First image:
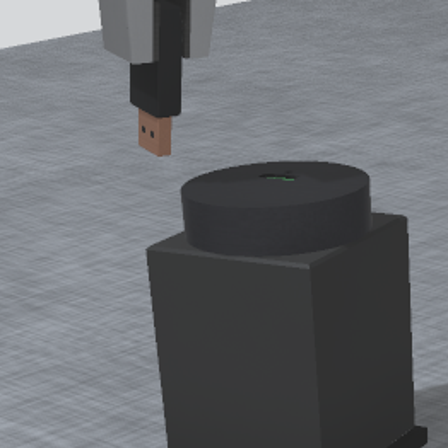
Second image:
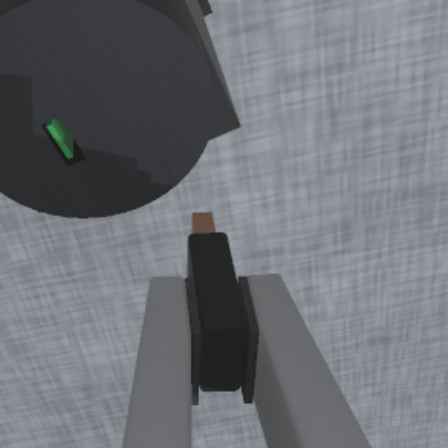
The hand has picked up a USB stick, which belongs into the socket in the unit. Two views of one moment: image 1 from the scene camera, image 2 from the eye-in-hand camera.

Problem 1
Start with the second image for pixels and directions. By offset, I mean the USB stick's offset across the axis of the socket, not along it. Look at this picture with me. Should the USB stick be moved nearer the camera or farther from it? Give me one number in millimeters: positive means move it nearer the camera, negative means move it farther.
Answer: +22.7 mm
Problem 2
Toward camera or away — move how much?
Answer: 22.7 mm toward the camera.
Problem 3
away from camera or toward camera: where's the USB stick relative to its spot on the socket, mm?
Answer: away from camera, 22.7 mm
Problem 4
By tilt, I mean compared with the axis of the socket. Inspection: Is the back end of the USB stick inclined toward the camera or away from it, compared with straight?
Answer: The back end is inclined 8° toward the camera.
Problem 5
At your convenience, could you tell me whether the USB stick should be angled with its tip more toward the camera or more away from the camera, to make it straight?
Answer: Toward
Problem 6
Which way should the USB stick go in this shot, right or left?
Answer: It should go left.
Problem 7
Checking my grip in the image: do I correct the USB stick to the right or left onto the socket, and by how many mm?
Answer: Left, 28.0 mm
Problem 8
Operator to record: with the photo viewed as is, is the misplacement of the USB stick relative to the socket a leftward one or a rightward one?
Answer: Rightward
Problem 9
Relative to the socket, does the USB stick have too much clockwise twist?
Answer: Yes.
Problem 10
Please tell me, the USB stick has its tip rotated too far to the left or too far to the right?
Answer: Too far to the right.
